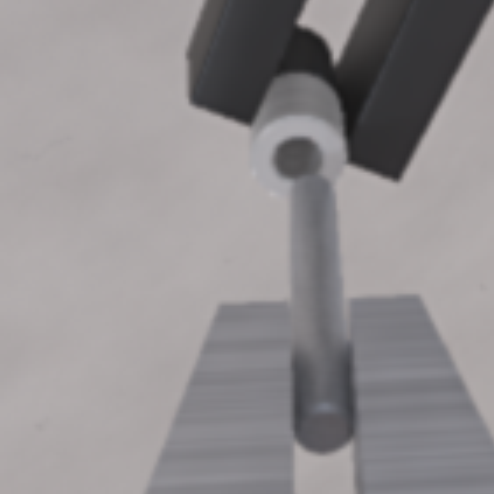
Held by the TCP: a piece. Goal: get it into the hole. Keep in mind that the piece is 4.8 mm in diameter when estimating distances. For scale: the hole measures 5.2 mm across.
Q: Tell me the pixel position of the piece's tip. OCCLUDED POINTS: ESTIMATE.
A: (312, 193)

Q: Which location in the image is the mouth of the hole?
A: (298, 160)

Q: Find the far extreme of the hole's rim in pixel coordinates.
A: (300, 182)

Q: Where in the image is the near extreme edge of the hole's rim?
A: (296, 138)

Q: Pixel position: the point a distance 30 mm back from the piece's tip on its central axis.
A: (321, 390)

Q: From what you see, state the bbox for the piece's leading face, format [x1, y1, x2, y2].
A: [292, 175, 331, 210]

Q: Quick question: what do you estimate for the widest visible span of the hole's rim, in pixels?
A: 50 px

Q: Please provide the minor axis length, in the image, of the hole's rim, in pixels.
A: 44 px

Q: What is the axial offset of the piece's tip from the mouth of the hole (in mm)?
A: 3 mm

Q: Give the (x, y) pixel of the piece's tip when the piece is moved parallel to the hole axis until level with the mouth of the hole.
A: (310, 177)

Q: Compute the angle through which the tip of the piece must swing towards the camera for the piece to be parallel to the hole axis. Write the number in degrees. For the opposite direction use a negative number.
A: 0.1

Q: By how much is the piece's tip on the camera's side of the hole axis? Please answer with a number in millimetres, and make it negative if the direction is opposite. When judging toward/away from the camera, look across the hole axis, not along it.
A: -2

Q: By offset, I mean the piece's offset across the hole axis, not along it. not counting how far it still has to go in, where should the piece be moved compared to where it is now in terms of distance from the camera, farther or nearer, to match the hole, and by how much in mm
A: nearer, 2 mm
